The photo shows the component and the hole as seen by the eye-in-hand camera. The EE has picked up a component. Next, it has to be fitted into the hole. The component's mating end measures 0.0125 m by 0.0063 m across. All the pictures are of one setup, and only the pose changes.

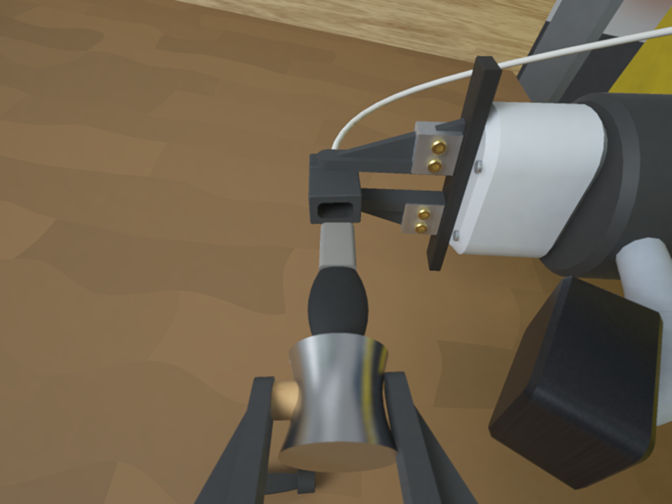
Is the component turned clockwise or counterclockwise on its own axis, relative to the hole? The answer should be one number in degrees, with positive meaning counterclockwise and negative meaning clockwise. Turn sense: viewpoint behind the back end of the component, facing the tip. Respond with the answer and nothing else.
0

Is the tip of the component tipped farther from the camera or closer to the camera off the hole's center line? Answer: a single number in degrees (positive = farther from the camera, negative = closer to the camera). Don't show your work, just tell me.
0

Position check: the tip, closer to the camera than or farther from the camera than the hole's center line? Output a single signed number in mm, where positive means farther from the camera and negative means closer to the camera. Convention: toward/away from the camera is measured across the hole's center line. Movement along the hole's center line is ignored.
1.5
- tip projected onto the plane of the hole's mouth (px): (336, 213)
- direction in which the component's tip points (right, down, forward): [0.00, -0.71, 0.70]
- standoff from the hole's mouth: 9.1 mm

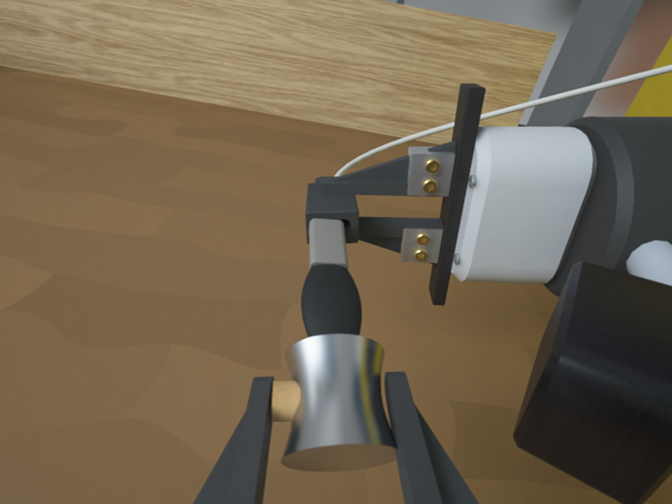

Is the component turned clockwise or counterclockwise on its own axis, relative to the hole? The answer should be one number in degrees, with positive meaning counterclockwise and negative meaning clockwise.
-8

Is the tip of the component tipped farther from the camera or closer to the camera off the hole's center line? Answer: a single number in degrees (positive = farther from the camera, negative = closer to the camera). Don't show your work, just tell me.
-16

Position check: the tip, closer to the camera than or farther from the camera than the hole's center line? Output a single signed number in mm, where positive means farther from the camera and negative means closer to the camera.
-3.6
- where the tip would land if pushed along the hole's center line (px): (326, 220)
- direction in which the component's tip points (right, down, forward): [-0.06, -0.73, 0.68]
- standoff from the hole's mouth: 4.0 mm

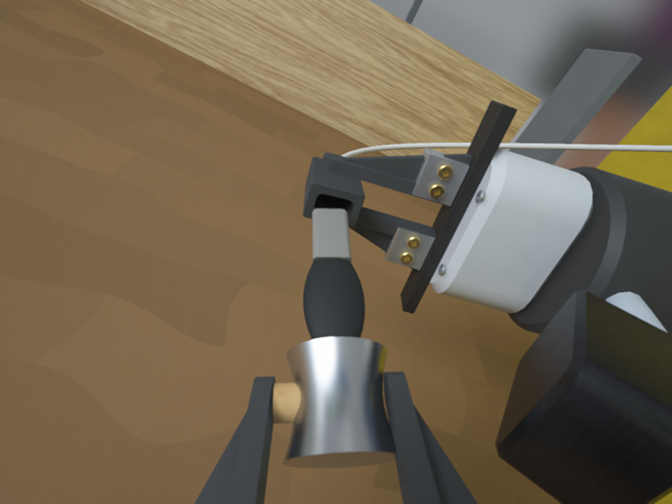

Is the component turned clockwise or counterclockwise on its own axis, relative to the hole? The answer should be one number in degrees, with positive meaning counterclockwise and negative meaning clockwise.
12

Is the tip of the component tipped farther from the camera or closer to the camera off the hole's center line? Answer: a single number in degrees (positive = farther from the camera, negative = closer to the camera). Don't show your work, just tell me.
-21

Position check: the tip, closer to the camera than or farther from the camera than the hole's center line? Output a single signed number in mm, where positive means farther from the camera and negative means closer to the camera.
1.4
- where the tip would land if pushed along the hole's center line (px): (329, 210)
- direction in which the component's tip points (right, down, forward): [-0.05, -0.79, 0.61]
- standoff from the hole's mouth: 3.7 mm

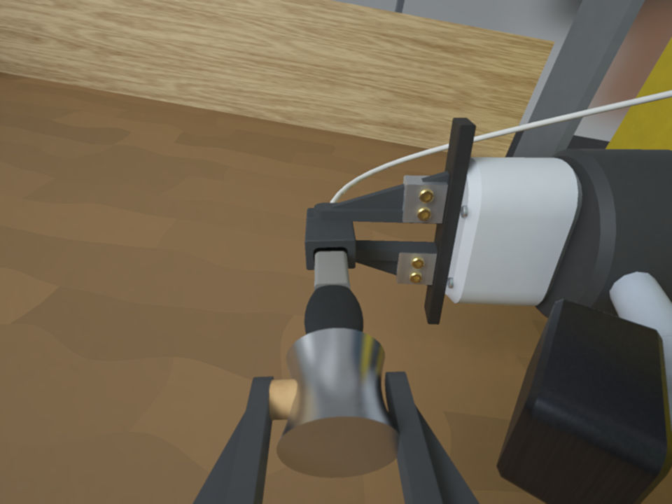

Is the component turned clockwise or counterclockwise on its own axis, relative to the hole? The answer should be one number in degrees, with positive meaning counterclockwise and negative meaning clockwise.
0

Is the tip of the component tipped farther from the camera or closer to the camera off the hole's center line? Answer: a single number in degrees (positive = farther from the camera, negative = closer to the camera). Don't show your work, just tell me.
0

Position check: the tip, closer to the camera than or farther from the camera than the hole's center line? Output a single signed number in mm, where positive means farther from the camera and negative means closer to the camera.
0.0
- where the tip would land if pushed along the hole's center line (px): (330, 255)
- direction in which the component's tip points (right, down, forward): [-0.04, -0.52, 0.85]
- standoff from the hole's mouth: 1.8 mm

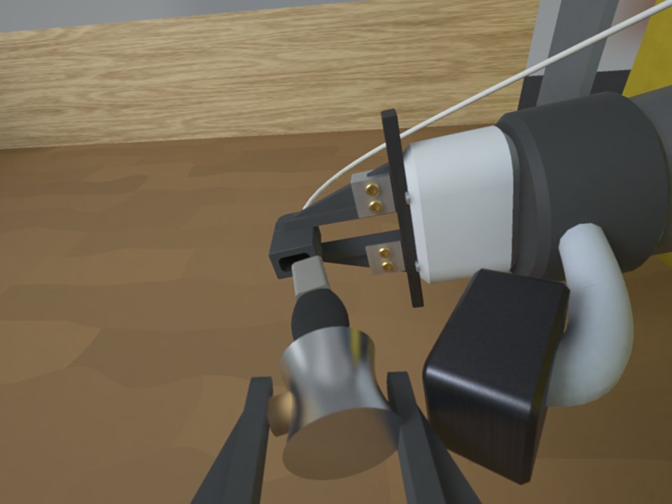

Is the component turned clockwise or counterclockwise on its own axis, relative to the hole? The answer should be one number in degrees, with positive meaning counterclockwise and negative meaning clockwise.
1

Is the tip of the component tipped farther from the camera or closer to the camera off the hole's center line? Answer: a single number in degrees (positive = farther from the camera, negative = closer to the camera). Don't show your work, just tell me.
4

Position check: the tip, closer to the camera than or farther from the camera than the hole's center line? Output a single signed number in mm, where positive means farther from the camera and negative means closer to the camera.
-6.3
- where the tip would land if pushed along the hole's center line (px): (308, 251)
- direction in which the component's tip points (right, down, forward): [-0.17, -0.47, 0.87]
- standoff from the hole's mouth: 10.9 mm
